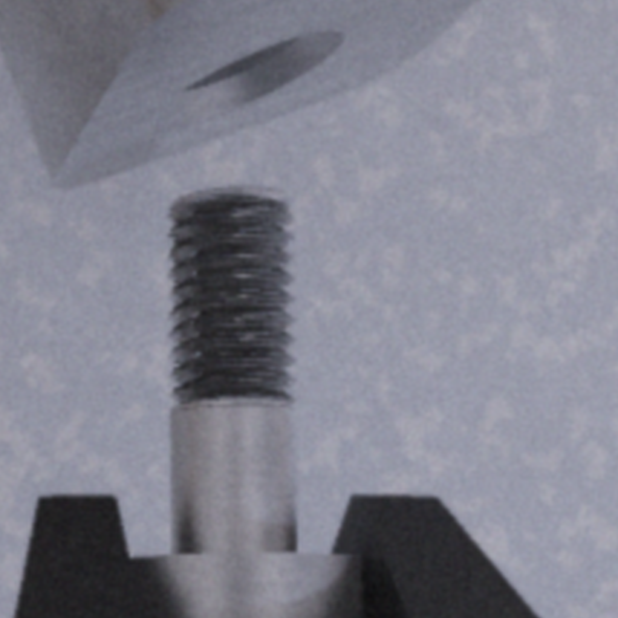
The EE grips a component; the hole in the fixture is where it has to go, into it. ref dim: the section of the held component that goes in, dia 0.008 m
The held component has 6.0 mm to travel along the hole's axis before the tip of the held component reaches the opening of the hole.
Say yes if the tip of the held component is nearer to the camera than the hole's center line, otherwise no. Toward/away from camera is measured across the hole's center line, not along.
no

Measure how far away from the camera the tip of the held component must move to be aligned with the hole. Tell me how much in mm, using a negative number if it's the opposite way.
-3

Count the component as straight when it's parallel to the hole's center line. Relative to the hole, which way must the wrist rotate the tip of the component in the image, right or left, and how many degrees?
Left, 19 degrees

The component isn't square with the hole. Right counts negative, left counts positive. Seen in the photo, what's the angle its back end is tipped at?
19°

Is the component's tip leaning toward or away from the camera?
It's leaning away from the camera.

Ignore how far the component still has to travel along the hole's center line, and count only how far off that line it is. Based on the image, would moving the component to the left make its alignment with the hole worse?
Yes

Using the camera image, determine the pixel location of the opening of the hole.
(246, 81)

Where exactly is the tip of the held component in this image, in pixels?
(229, 202)

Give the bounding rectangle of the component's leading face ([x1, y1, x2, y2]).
[168, 185, 292, 218]

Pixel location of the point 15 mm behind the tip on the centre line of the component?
(232, 437)

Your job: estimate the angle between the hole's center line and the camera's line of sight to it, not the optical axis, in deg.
77

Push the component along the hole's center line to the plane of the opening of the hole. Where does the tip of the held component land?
(196, 115)

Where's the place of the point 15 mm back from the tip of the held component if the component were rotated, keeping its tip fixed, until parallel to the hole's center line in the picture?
(314, 422)
